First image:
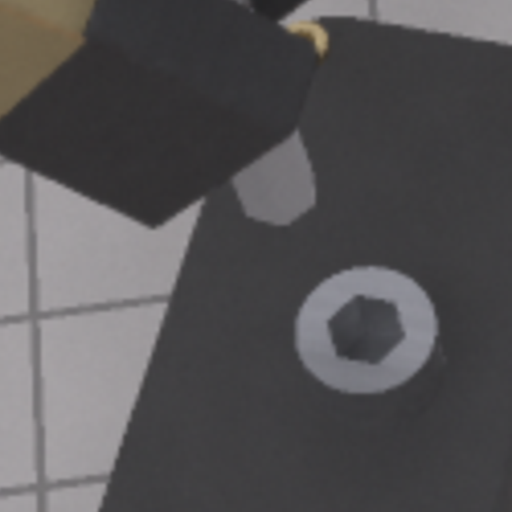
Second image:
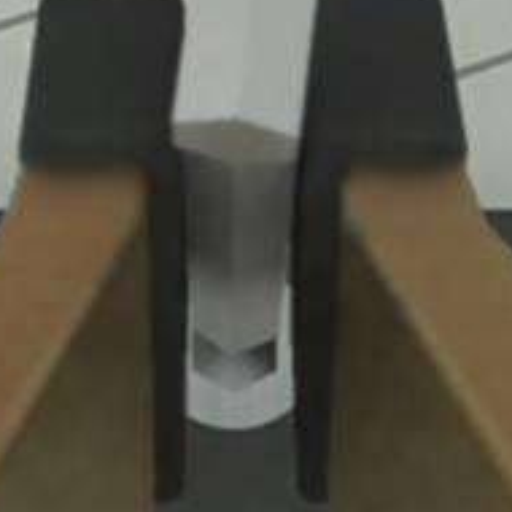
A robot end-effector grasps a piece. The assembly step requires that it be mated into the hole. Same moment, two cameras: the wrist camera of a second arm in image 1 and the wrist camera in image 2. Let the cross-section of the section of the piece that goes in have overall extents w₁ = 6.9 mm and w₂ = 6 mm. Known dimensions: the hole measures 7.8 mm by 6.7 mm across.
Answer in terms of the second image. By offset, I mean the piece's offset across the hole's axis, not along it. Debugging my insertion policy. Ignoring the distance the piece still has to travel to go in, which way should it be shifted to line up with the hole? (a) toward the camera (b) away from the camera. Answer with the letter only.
b

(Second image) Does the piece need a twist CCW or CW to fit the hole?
It needs a 7.4° twist CCW.

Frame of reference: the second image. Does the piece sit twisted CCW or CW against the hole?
It sits twisted 7.4° CW.

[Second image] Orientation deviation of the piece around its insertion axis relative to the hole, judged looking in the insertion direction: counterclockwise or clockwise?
clockwise

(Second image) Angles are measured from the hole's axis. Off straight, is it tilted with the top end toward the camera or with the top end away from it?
Top toward

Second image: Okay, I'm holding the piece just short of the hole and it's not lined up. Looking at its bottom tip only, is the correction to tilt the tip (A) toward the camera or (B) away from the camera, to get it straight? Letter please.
A

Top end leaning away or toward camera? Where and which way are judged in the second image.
toward
